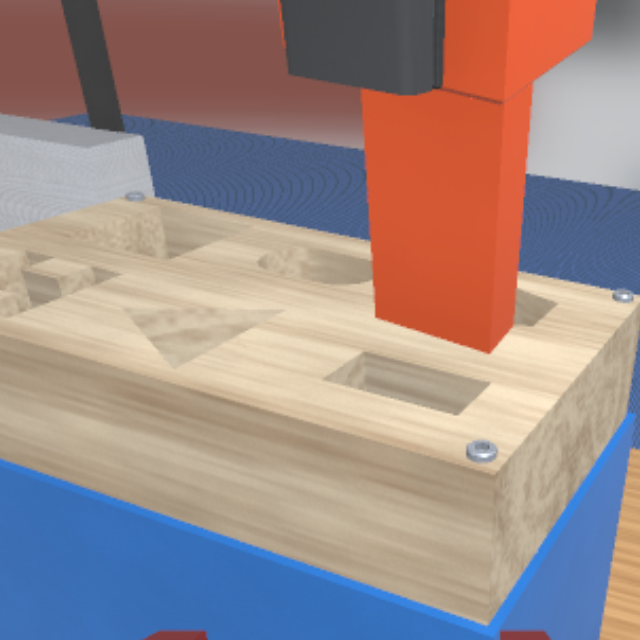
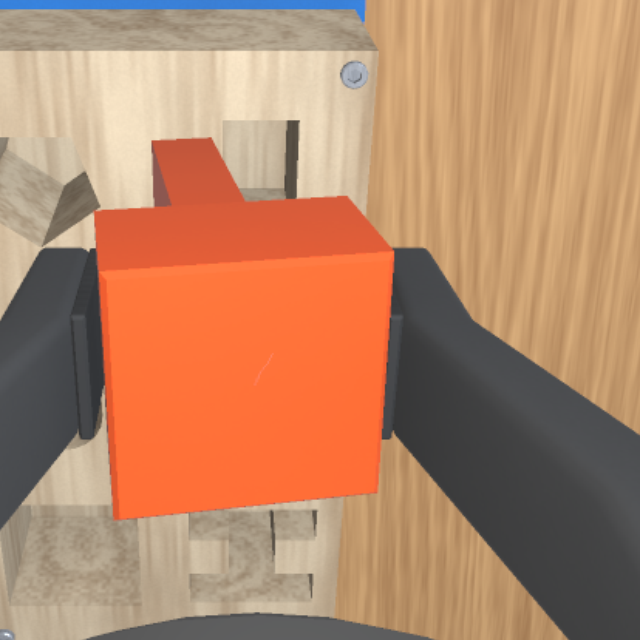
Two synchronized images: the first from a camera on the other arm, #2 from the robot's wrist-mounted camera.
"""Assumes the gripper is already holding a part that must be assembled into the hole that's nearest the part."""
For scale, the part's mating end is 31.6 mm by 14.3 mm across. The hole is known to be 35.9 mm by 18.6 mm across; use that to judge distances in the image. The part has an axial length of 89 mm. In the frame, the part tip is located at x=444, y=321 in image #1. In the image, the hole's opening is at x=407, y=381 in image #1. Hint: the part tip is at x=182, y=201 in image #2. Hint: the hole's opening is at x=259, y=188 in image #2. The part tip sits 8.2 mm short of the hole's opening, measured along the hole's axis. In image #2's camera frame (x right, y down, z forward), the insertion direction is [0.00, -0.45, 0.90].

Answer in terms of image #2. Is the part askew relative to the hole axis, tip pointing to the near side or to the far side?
Far side
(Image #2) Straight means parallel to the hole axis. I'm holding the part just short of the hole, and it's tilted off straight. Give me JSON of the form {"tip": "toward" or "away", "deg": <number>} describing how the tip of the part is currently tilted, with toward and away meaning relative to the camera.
{"tip": "away", "deg": 5}
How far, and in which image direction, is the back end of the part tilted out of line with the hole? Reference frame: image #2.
9° to the right
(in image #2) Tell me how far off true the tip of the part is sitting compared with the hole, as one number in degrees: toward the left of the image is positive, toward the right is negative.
9°
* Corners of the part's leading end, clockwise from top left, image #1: x=375, y=317, x=403, y=291, x=513, y=325, x=489, y=354
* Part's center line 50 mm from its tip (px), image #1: x=446, y=112
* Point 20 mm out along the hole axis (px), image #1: x=405, y=300
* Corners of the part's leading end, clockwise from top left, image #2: x=151, y=140, x=211, y=137, x=212, y=258, x=155, y=262
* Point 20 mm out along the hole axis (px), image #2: x=263, y=222
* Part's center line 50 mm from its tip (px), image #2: x=213, y=287
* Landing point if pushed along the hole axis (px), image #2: x=184, y=187
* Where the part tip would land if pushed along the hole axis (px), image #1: x=444, y=352
